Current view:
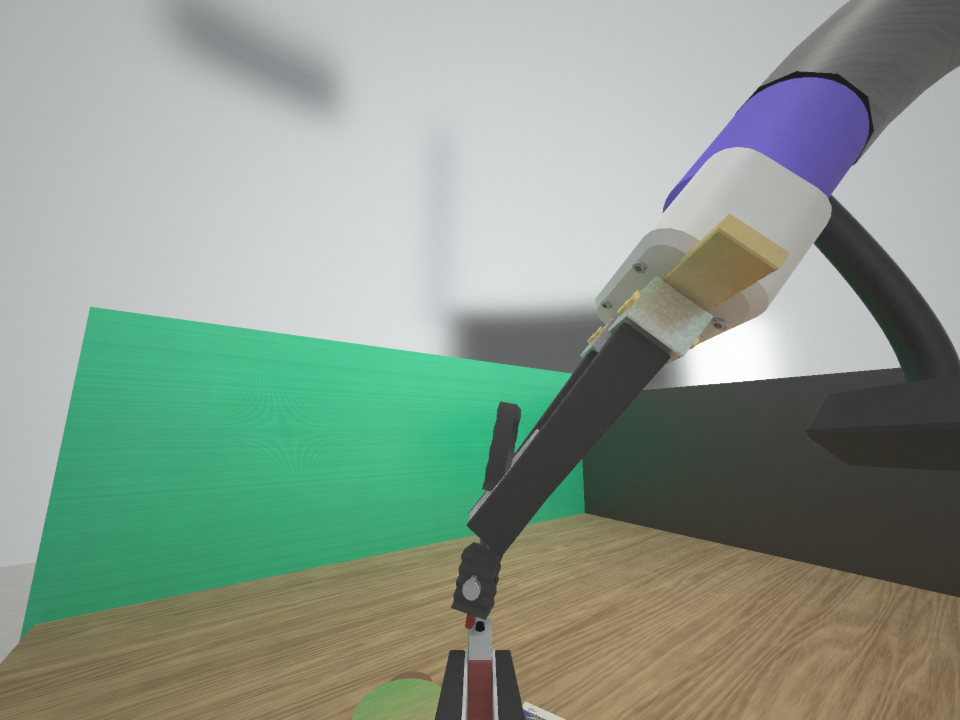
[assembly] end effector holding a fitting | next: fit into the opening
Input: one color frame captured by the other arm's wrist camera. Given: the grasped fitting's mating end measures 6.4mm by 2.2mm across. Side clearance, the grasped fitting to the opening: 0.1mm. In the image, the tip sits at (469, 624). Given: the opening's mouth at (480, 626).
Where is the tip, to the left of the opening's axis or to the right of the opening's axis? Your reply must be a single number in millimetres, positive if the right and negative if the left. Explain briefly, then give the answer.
Tip at (469, 624), opening at (480, 626)
Gap along the axis ≈ 0.5 mm
Pushed straight in, it lands at (469, 626)
Its miss has a component of 10.0 px to the left
Scale that way ≈ 3.18 px/mm
Offset = 10.0 / 3.18 = 3.1 mm
So: -3.1
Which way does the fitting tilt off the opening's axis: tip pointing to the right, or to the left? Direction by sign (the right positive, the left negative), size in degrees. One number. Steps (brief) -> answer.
Tip at (469, 624)
50 mm back along its center line: (500, 463)
If it were straight, that would be at (470, 460)
The difference has a component of 29.4 px to the right
At about 2.89 px/mm, that's 29.4 / 2.89 = 10.2 mm
Its back end leans asin(10.2 / 50) = 12° that way, so its tip points to the left
So: -12
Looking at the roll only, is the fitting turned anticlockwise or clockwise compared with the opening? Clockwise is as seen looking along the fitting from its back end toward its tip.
Clockwise
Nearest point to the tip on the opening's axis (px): (480, 624)
